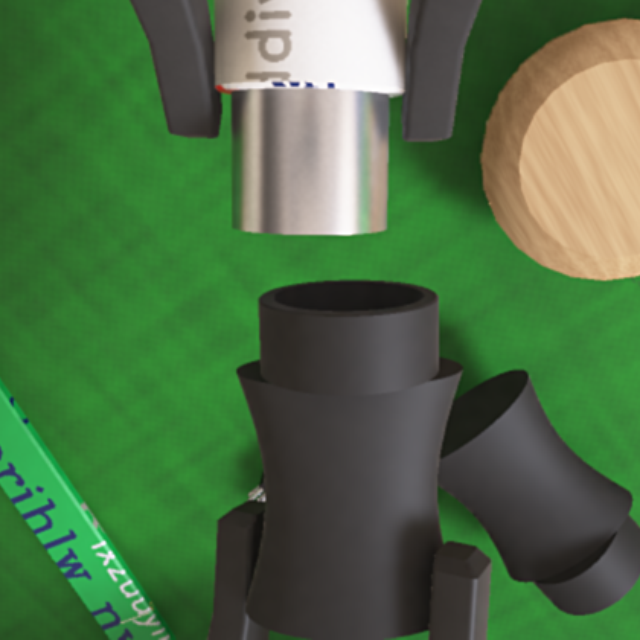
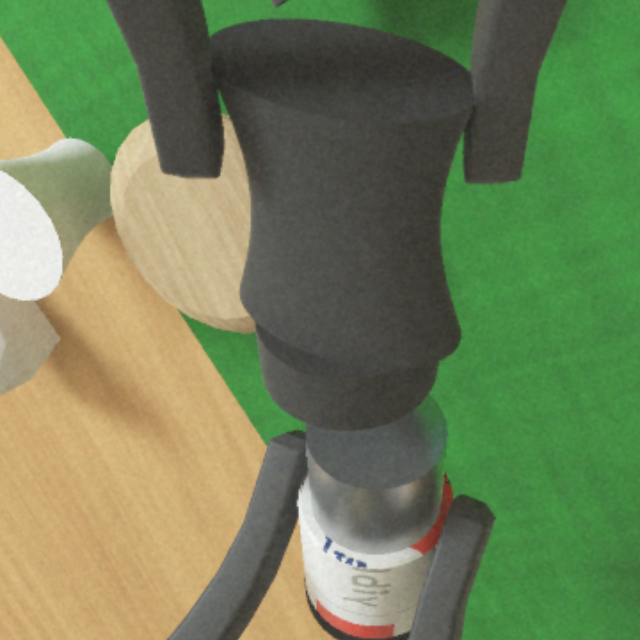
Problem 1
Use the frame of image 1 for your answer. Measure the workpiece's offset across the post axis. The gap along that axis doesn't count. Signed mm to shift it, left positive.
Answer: 6.1 mm
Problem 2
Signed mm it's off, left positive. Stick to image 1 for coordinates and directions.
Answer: -6.1 mm
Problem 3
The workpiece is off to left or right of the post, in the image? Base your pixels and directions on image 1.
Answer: Right
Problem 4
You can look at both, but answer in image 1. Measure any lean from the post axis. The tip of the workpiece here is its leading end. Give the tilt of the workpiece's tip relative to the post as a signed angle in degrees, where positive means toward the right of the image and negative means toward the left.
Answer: -2°
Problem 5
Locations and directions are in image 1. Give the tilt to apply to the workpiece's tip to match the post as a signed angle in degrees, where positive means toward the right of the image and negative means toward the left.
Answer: +2°
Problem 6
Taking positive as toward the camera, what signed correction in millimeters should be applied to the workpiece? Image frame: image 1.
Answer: +2.6 mm
